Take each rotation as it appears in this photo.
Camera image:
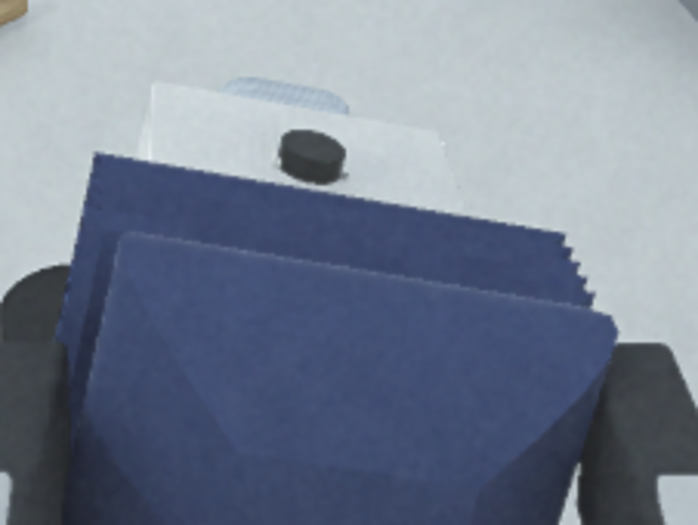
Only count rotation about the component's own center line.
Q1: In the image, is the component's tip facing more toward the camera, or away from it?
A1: away
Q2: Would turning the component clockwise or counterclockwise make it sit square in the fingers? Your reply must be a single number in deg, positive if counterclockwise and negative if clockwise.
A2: 12.4
